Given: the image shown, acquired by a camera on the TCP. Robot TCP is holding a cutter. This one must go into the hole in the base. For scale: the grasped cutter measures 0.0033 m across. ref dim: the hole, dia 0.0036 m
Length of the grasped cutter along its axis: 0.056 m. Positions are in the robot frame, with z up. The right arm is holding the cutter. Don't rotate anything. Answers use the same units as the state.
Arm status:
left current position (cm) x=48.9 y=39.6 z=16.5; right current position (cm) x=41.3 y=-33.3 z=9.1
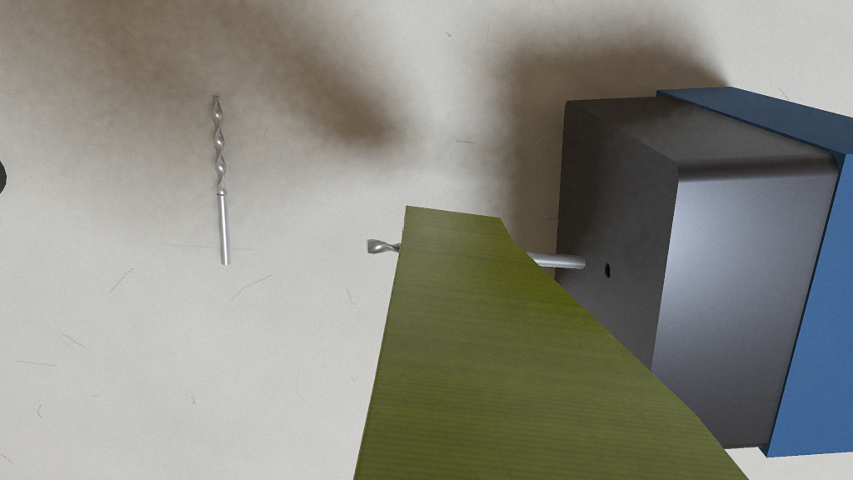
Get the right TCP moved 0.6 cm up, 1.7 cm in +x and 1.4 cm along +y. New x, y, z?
x=43.0 y=-31.9 z=9.7
